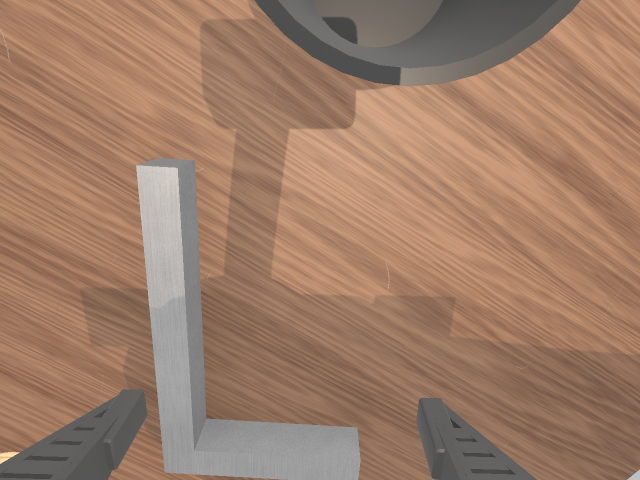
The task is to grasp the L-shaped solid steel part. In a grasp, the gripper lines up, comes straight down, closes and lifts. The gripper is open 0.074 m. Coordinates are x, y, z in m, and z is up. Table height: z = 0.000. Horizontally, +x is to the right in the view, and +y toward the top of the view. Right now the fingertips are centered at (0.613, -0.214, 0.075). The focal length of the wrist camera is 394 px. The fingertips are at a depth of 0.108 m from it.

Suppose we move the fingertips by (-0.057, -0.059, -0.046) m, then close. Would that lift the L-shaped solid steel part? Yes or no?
No

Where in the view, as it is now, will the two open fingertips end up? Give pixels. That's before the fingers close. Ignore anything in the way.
(80, 434) and (250, 439)

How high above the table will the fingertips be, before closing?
0.029 m

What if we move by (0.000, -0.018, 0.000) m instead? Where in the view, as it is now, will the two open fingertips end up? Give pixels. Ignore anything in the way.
(155, 452) and (412, 459)

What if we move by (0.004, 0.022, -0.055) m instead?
(208, 254) and (400, 259)

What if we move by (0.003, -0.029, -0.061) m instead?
(222, 356) and (389, 360)

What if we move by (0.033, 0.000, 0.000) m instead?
(266, 403) and (538, 411)

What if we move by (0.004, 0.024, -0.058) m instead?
(210, 247) and (398, 252)

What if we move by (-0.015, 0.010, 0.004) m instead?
(78, 380) and (366, 388)

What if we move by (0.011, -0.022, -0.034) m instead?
(223, 386) and (422, 391)
